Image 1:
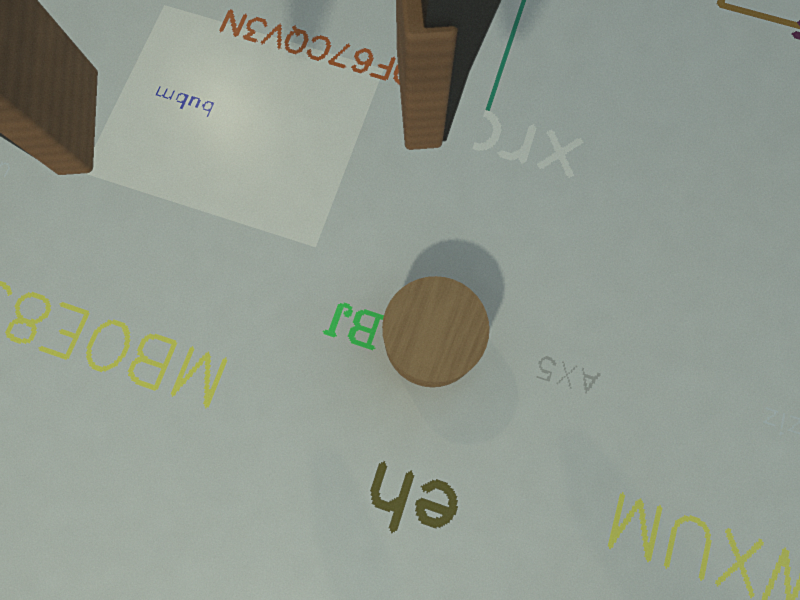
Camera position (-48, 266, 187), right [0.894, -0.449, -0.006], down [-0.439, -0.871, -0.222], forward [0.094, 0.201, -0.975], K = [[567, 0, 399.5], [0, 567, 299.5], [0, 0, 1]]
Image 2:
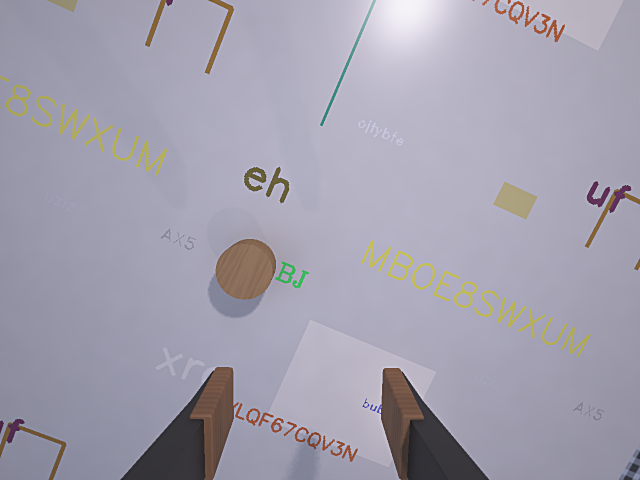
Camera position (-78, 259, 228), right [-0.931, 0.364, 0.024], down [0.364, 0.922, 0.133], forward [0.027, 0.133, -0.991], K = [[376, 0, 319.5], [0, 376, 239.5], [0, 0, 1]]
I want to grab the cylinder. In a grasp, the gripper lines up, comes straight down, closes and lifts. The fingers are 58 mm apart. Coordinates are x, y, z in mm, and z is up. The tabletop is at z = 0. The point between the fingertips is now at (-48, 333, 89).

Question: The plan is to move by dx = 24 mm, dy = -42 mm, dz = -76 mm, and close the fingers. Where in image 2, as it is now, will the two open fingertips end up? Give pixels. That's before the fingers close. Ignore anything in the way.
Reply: (193, 274) and (293, 275)

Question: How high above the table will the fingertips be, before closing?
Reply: 13 mm

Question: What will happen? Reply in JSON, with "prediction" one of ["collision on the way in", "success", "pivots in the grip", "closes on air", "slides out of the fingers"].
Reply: {"prediction": "success"}

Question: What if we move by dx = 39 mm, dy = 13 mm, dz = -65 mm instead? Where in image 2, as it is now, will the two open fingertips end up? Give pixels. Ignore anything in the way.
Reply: (202, 376) and (304, 376)

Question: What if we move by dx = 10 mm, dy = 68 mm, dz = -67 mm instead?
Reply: (285, 439) and (383, 439)

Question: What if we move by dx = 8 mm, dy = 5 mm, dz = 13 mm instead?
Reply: (211, 430) and (372, 431)
